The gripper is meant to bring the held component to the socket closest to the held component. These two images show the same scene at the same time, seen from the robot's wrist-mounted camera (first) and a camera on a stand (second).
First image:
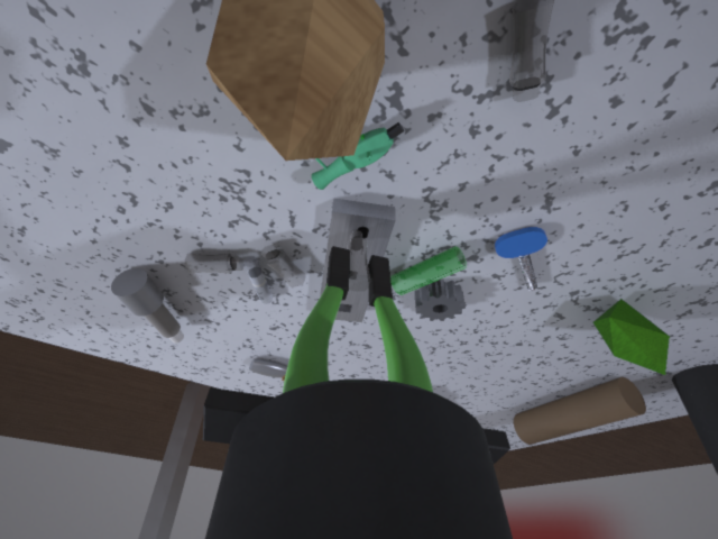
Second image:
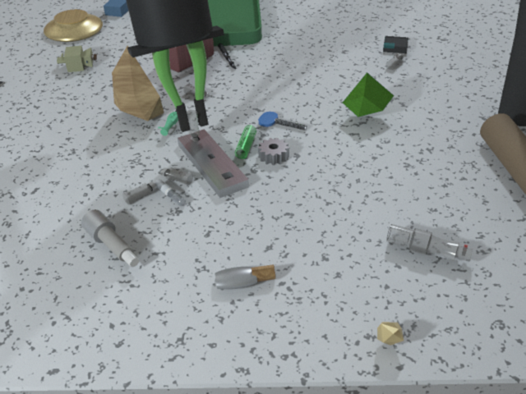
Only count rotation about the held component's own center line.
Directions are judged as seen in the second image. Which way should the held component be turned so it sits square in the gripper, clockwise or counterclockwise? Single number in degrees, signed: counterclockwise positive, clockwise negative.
-8
